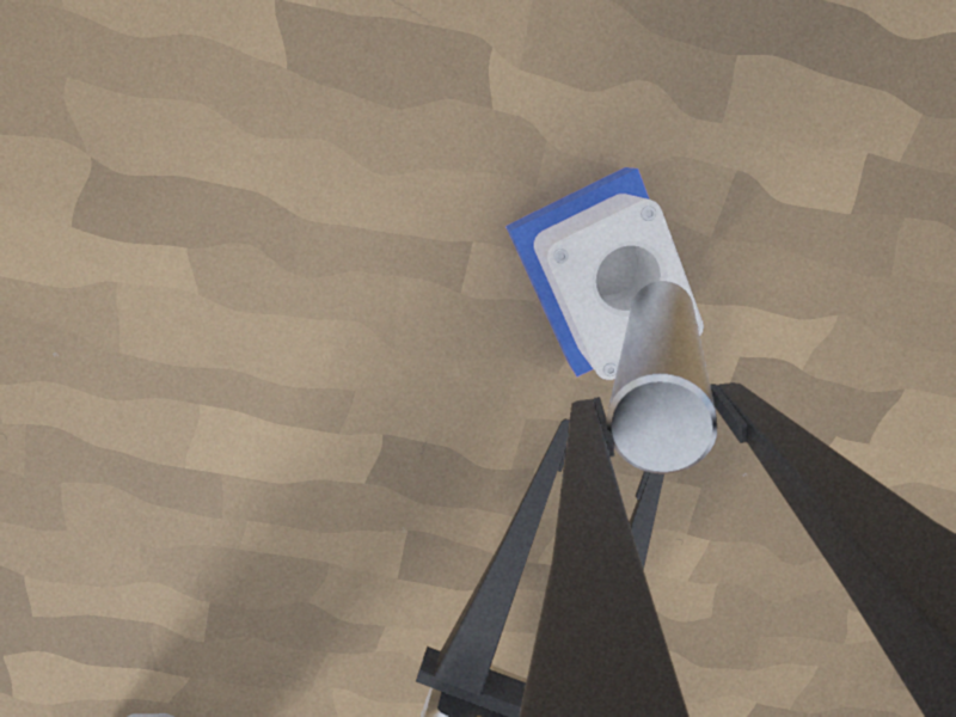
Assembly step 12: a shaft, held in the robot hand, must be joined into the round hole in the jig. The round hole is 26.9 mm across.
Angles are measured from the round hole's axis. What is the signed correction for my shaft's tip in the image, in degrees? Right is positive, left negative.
-20°
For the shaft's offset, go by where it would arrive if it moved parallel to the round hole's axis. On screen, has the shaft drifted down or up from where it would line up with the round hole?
Down
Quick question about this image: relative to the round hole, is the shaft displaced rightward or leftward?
It's displaced rightward.
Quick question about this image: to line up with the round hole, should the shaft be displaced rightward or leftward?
It should be displaced leftward.
